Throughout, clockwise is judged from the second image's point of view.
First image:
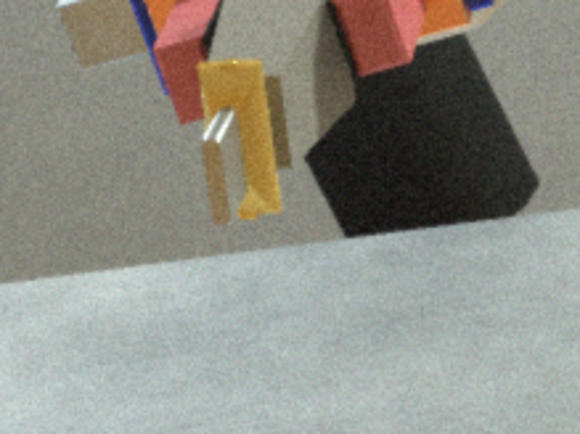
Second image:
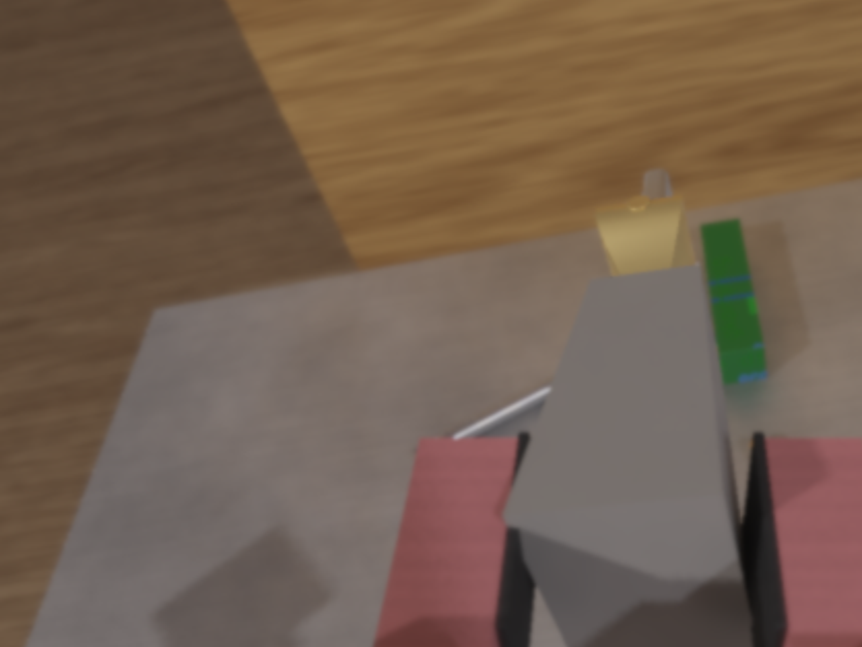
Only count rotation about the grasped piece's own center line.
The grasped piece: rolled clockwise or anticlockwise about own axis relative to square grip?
anticlockwise
